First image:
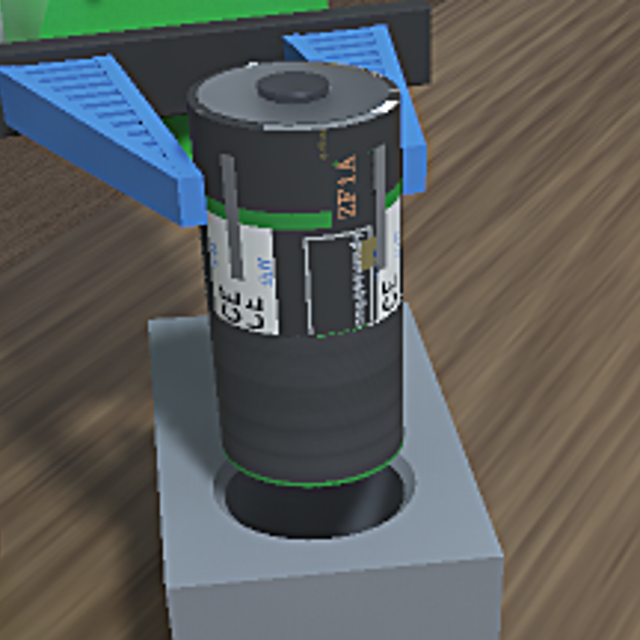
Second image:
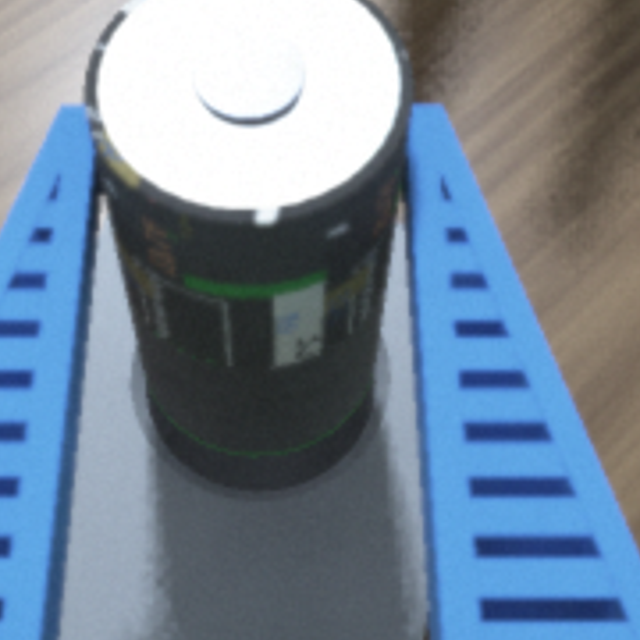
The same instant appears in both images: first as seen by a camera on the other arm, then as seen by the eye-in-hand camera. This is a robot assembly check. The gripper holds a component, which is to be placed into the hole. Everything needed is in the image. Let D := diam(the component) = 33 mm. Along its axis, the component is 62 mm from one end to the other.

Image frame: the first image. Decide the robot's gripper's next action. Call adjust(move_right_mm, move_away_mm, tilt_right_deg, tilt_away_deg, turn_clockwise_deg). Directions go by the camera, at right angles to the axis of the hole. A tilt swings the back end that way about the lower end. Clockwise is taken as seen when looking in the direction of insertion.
adjust(-0.2, 0.4, 0, 0, 0)

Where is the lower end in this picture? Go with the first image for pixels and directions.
(313, 440)

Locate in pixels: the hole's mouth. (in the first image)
(314, 482)

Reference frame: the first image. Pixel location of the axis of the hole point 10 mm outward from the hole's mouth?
(312, 435)

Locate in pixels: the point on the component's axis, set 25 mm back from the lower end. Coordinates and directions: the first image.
(306, 311)

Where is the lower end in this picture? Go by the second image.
(259, 341)

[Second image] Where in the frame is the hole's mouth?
(260, 372)

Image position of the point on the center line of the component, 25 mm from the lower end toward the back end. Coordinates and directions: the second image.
(255, 254)

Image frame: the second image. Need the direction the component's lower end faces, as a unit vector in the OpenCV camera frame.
[0.00, 0.58, 0.81]

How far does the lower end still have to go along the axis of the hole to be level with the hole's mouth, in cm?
0.92 cm

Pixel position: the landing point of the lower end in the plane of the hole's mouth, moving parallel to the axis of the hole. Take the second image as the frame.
(260, 369)

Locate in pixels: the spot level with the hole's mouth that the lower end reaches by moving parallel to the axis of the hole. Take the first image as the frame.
(315, 483)
